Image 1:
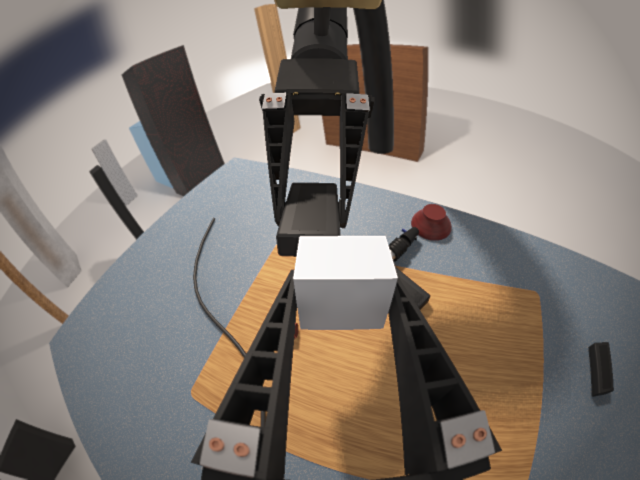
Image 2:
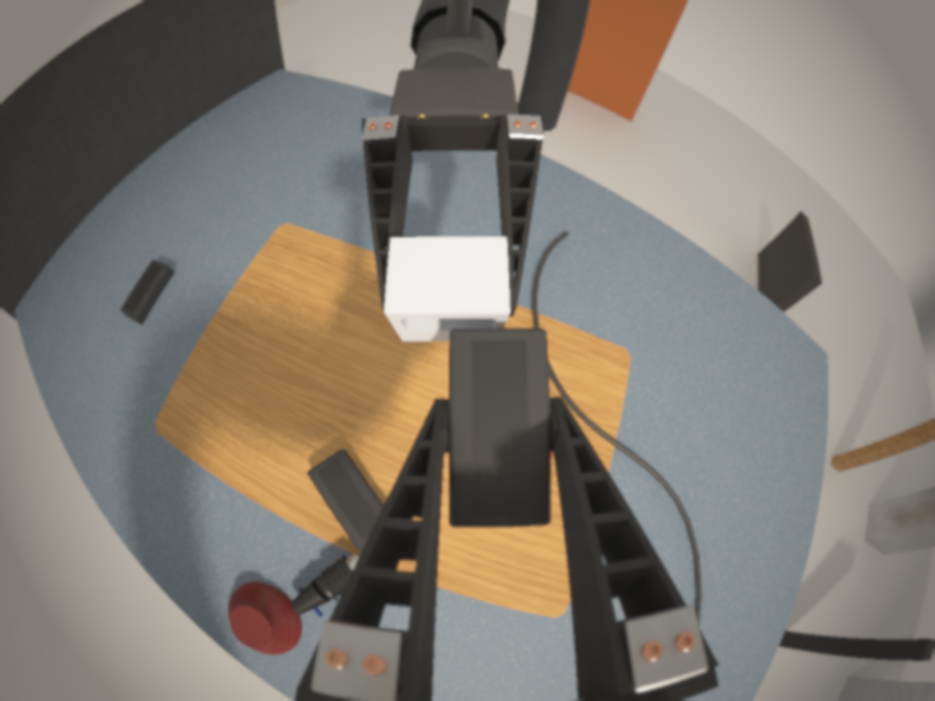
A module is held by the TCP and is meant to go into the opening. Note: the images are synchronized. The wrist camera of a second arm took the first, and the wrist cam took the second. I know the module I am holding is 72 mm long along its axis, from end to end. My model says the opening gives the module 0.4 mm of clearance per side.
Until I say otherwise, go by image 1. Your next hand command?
Shift the module 19 mm right and 3 mm away from the camera. Then push it straight in.
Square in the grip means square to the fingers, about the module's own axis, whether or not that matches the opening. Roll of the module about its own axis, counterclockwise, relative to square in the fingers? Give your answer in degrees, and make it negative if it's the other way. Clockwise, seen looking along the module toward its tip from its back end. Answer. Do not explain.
0
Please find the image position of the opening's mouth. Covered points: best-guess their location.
(341, 257)
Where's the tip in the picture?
(308, 247)
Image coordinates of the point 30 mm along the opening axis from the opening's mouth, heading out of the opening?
(339, 227)
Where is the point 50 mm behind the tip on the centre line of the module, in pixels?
(312, 204)
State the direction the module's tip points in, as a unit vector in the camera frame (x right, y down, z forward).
[-0.02, 0.57, -0.82]
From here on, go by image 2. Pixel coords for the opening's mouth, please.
(448, 325)
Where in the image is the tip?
(497, 333)
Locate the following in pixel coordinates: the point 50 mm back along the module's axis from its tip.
(499, 465)
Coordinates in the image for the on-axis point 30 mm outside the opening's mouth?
(448, 400)
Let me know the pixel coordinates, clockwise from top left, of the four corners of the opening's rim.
(399, 318), (497, 318), (494, 331), (406, 331)
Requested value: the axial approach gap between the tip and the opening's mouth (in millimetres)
4 mm
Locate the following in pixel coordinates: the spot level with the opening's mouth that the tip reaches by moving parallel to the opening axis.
(497, 322)
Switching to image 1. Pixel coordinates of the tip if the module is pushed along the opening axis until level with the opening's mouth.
(307, 252)
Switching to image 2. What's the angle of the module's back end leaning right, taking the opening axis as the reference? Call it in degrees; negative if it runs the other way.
0
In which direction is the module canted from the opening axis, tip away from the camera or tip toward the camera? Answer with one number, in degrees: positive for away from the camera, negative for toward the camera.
0
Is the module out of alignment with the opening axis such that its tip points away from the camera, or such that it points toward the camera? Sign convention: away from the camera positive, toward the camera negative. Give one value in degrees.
0
